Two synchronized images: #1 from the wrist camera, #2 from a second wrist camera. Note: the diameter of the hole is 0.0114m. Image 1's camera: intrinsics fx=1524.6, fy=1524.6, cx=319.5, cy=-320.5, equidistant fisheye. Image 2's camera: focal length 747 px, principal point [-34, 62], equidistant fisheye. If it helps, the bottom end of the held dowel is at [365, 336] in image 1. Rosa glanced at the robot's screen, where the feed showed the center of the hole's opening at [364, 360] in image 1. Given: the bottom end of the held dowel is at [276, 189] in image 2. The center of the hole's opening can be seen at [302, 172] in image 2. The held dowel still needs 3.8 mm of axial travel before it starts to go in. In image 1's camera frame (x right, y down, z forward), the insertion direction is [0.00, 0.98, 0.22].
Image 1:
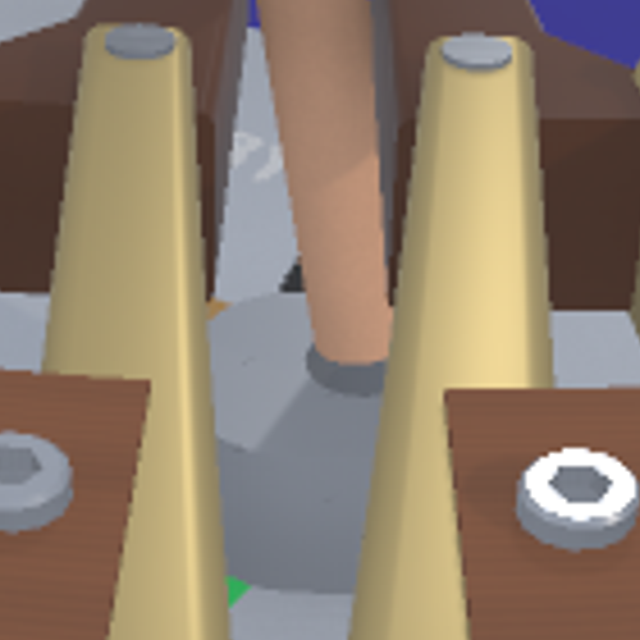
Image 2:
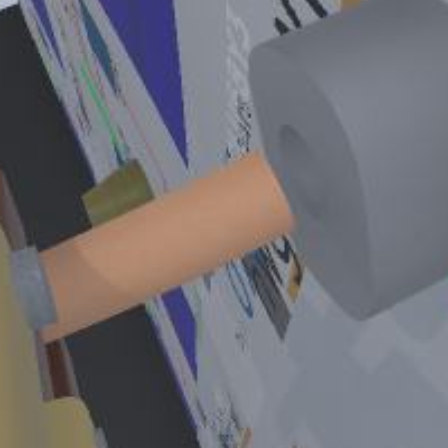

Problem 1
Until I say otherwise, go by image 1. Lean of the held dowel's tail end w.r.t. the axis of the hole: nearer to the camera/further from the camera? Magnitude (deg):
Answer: Further, 7°
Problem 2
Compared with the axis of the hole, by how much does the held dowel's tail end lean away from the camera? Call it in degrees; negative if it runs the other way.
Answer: 7
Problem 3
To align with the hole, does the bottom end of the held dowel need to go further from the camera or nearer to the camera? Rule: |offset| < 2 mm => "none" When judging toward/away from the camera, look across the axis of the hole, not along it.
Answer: none
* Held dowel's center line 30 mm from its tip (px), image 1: [320, 47]
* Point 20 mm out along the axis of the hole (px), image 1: [367, 188]
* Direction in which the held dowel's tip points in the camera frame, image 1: [0.14, 0.98, 0.10]
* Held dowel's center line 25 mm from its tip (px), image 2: [69, 287]
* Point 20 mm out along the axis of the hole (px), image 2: [135, 242]
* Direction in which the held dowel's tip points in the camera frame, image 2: [0.87, -0.45, -0.20]
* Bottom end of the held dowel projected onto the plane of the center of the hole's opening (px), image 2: [306, 175]
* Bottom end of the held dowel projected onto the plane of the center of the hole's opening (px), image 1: [365, 367]
